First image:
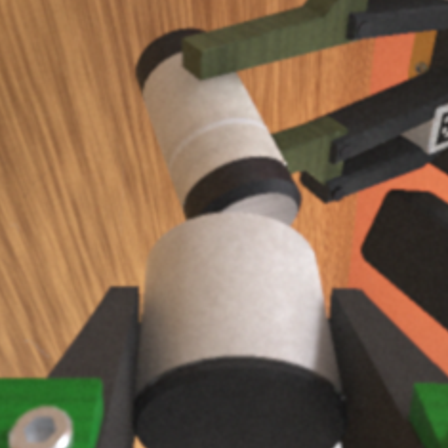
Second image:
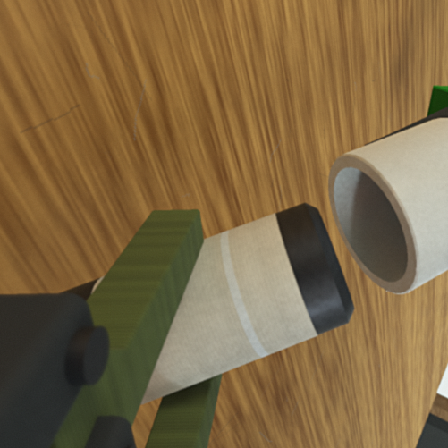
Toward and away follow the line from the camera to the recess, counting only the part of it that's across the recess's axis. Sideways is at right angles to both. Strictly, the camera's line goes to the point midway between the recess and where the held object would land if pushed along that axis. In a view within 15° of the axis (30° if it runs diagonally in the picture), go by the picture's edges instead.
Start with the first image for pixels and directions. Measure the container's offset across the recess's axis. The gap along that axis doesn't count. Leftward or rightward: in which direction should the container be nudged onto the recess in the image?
Leftward

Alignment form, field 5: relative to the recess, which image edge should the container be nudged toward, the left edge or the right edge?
Left edge

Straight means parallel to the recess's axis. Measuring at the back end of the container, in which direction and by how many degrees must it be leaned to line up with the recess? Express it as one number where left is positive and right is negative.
-17°

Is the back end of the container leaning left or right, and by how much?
Left, 17°

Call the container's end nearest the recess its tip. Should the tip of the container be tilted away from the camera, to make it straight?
No

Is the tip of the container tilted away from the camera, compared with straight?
Yes

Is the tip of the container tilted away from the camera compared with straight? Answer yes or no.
yes
